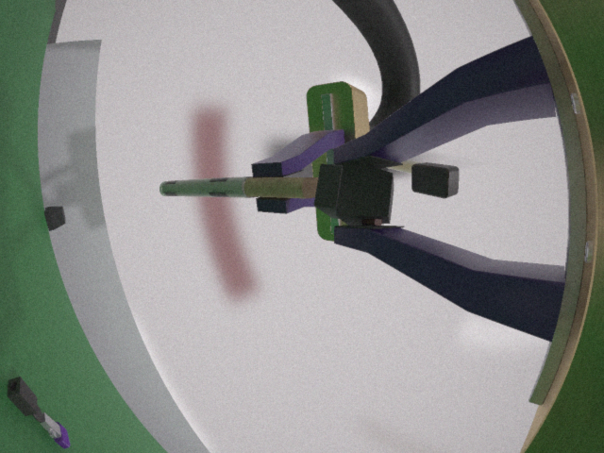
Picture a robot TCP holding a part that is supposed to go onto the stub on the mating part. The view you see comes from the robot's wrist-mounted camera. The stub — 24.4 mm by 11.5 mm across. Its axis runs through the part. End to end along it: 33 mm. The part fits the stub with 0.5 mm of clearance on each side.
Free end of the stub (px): [312, 187]
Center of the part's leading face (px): [327, 193]
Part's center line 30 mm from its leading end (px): [385, 199]
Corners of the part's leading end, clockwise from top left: [320, 162], [337, 184], [332, 218], [313, 205]
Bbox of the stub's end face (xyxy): [302, 177, 321, 198]
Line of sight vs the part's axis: 72 degrees
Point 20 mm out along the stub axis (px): [347, 188]
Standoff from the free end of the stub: 11.1 mm
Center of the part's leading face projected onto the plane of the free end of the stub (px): [308, 192]
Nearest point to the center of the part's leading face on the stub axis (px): [331, 188]
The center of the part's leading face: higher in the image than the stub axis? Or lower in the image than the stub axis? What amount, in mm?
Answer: Lower, 2.9 mm
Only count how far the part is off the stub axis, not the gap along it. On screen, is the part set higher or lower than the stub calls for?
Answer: lower
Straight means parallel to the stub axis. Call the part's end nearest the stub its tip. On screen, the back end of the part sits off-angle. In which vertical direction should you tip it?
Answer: Up
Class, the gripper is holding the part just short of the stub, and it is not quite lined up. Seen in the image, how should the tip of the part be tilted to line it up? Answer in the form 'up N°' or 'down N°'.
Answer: down 3°
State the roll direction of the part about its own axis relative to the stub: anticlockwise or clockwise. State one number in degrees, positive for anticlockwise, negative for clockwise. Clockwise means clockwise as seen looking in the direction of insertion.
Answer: -18
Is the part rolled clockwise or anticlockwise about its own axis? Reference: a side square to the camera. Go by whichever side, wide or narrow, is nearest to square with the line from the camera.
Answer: Clockwise
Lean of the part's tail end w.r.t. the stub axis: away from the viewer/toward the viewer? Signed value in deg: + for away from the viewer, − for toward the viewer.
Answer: 5
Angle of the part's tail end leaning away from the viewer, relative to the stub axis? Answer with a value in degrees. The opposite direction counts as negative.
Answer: 5
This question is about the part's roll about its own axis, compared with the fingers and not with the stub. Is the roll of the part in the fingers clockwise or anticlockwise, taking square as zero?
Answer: Clockwise
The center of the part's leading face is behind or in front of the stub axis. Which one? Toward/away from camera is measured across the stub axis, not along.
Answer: In front
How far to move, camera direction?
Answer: 5.1 mm away from the camera.
